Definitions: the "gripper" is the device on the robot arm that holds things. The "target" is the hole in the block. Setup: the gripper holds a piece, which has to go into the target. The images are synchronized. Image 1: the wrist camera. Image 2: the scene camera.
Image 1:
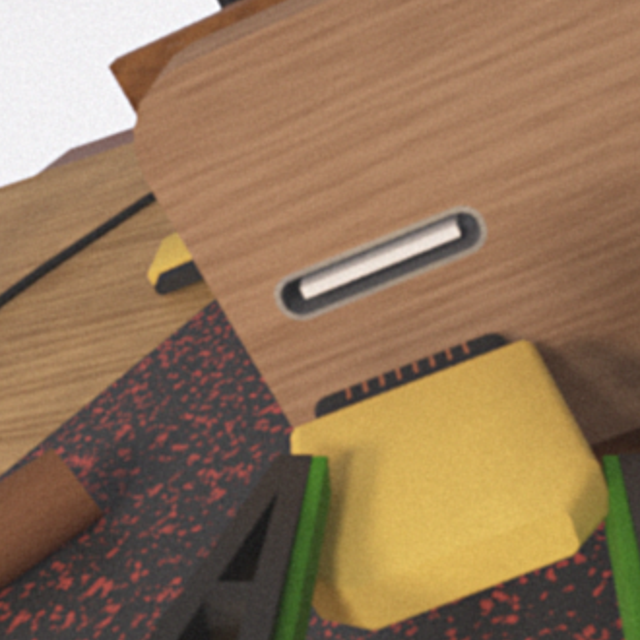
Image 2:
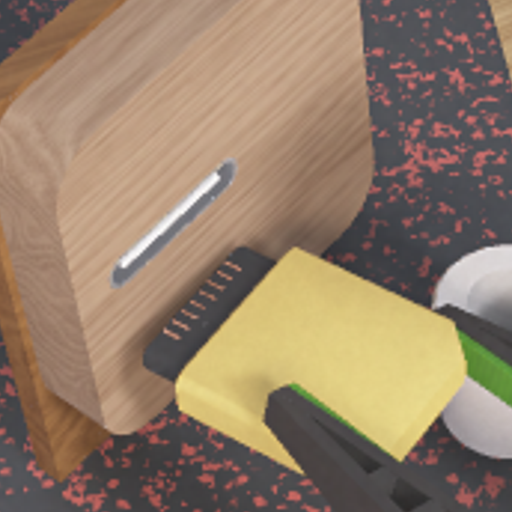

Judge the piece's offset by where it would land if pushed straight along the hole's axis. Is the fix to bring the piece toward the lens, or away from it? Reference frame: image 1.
Toward the lens, 17.8 mm.
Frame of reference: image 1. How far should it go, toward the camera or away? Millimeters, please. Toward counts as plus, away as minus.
+17.8 mm
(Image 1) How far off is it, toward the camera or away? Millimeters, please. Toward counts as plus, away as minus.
-17.8 mm
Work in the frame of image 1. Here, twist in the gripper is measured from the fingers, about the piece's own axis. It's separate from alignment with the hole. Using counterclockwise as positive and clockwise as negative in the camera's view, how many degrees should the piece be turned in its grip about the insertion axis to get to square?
-19°
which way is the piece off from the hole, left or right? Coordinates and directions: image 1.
right
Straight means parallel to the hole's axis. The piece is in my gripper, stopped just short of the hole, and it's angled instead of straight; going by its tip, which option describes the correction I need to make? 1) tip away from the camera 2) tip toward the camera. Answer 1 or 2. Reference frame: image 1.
2
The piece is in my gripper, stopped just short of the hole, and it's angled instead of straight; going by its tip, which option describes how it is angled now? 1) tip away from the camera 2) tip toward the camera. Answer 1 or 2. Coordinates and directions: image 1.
1
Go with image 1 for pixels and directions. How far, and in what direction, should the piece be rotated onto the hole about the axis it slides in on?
3 degrees counterclockwise
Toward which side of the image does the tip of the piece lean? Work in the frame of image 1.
Left
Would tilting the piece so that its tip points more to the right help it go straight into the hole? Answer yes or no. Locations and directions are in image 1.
yes
